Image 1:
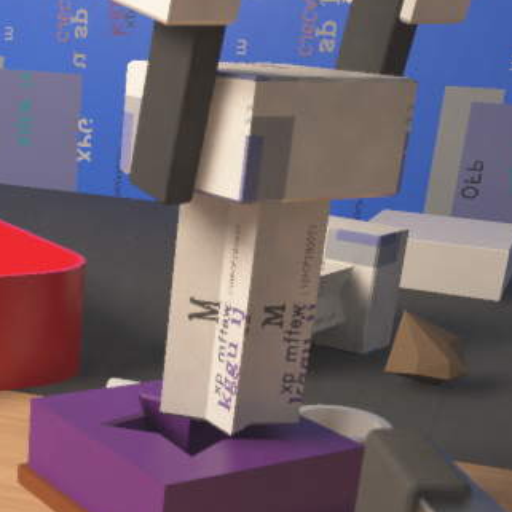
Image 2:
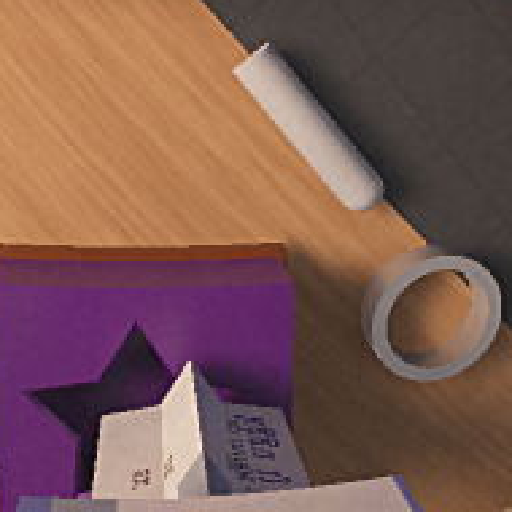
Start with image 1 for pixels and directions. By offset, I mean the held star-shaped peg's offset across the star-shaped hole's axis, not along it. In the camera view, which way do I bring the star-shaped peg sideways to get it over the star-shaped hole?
To the left

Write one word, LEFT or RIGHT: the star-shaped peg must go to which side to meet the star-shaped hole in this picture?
LEFT

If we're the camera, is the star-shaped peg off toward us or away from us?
away from us

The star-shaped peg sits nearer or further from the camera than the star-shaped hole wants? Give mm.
Further, 5.4 mm.

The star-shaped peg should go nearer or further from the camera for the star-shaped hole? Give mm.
Nearer, 5.4 mm.
